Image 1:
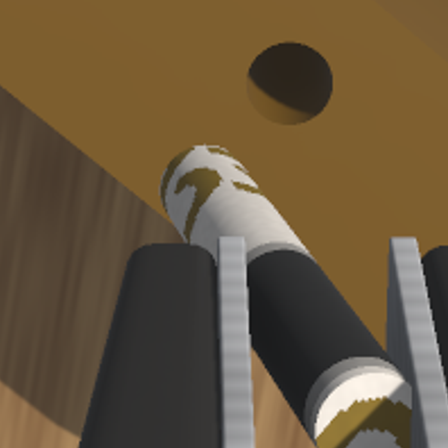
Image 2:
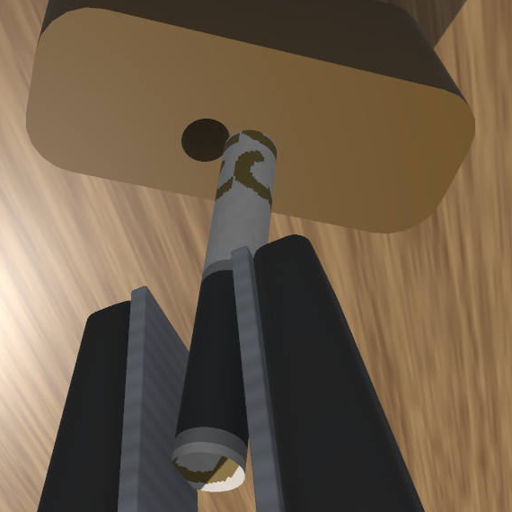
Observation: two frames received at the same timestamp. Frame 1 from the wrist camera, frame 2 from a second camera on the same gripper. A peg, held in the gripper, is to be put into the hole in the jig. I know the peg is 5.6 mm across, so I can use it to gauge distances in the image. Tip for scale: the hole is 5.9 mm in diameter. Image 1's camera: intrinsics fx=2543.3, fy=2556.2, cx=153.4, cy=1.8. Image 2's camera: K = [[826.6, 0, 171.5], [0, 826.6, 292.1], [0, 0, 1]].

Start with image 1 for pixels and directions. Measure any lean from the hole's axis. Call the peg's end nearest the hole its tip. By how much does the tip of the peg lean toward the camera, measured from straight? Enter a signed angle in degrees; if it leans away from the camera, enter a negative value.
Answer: -2°

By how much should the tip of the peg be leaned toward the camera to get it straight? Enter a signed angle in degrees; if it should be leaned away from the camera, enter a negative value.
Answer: 2°

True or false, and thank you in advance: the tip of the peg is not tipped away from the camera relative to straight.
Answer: False

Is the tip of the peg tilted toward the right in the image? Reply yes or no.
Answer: no

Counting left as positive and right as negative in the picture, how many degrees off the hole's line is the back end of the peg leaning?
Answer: -12°

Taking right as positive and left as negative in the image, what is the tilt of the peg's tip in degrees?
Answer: -12°

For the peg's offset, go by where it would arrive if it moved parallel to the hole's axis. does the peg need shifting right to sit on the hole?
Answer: yes

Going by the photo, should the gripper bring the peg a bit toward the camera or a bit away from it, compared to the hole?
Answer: A bit toward the camera, 2.5 mm.

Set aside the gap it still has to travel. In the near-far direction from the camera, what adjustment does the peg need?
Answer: Move it nearer the camera.

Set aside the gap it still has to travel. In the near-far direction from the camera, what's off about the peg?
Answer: It's too far from the camera.
